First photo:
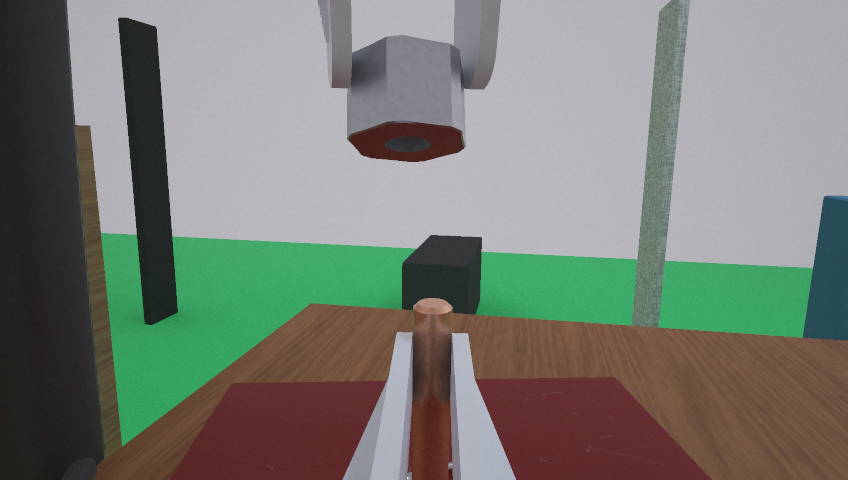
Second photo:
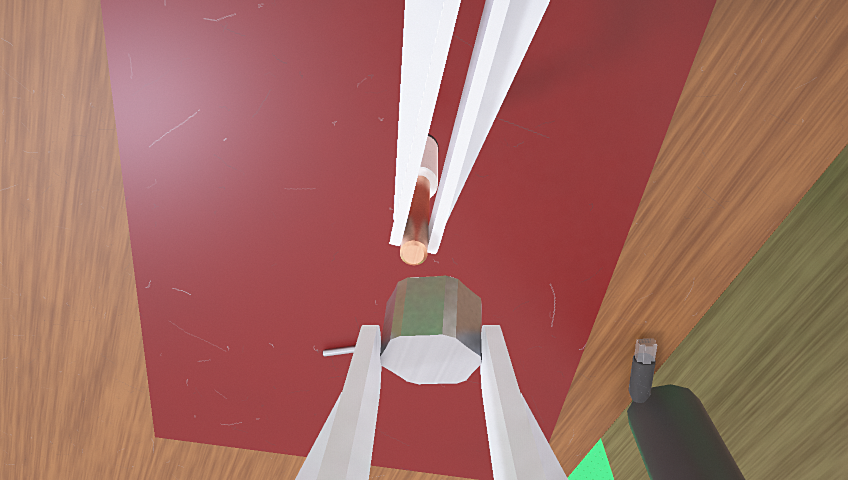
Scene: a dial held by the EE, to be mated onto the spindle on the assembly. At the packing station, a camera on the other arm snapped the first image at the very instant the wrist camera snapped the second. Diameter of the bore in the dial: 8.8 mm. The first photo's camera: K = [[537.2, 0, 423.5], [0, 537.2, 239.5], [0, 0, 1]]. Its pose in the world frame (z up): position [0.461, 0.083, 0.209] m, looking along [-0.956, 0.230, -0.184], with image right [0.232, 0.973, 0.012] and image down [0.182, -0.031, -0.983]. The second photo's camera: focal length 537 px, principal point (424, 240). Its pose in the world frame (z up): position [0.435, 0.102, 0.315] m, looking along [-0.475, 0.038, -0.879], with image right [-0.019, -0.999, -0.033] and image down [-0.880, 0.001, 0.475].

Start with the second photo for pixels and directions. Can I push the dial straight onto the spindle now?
No. Swing the dial's back end 22° to the near side, pivoting on its leading end. Shift the dial 0.6 cm left and 0.5 cm to the far side. Then push it straight on.
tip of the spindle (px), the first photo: (432, 302)
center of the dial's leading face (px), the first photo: (408, 144)
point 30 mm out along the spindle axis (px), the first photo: (435, 162)
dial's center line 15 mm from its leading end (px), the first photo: (407, 70)
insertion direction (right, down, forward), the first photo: [-0.01, 0.98, 0.22]
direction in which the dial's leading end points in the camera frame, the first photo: [0.02, 0.99, -0.16]
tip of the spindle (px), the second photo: (413, 254)
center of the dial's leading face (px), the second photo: (434, 302)
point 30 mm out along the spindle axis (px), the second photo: (408, 310)
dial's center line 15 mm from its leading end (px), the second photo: (430, 357)
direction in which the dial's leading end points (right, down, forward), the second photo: [0.07, -0.74, 0.67]
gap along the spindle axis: 3.4 cm
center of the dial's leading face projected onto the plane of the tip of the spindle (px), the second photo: (435, 241)
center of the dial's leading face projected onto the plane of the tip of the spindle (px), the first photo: (407, 312)
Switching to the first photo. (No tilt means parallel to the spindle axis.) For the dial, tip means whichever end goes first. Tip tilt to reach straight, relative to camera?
22° away from the camera.
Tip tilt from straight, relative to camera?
22° toward the camera.
